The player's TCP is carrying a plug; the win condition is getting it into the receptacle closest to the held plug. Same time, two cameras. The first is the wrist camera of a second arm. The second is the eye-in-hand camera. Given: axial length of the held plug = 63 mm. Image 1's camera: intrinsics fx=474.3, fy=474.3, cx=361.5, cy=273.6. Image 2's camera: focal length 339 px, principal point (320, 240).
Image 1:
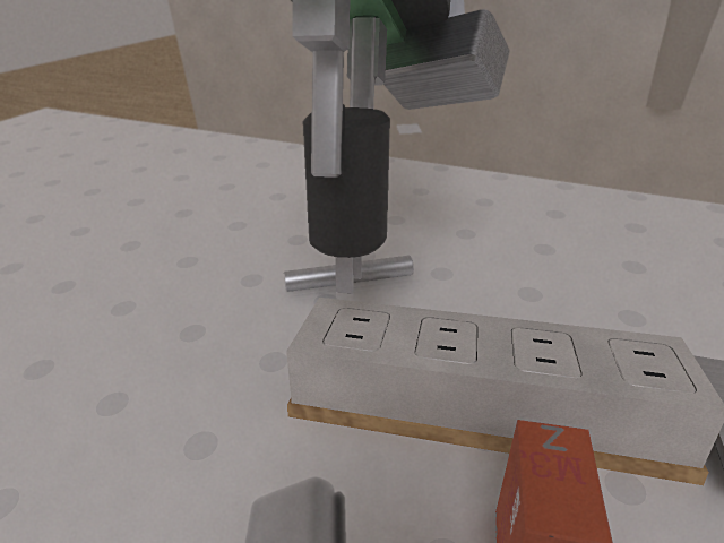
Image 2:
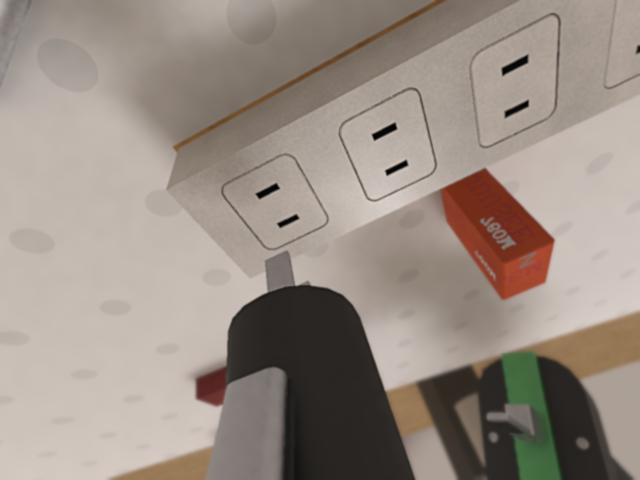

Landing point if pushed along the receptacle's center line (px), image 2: (280, 220)
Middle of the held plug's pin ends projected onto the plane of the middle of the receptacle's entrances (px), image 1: (350, 333)
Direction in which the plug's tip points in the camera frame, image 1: [0.00, 0.89, 0.45]
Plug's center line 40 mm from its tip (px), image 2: (314, 432)
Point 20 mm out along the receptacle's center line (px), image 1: (357, 285)
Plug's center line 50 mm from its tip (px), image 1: (347, 154)
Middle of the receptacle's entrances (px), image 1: (357, 327)
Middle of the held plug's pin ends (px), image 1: (349, 285)
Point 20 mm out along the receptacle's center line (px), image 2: (285, 250)
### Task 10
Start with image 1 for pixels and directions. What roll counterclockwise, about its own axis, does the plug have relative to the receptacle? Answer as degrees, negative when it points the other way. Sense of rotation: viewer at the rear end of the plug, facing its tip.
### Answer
-1
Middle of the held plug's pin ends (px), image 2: (288, 271)
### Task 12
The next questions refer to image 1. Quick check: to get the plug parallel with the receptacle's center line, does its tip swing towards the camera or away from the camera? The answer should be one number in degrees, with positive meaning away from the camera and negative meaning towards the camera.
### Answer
+1
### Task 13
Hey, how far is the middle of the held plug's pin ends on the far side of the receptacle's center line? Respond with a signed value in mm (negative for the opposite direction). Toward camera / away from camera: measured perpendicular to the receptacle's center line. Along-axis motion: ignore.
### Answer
-4.2
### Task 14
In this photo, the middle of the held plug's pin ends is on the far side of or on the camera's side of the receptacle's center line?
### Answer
Camera's side
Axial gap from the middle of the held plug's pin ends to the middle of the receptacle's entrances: 22.6 mm
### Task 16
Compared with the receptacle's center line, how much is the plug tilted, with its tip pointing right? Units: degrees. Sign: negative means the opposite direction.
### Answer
0
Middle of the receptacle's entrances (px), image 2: (278, 206)
